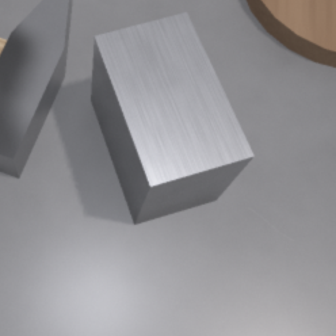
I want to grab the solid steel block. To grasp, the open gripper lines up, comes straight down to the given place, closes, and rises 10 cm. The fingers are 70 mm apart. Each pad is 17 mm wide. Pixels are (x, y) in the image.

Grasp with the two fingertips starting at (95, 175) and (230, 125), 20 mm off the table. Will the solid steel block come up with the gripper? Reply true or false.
true
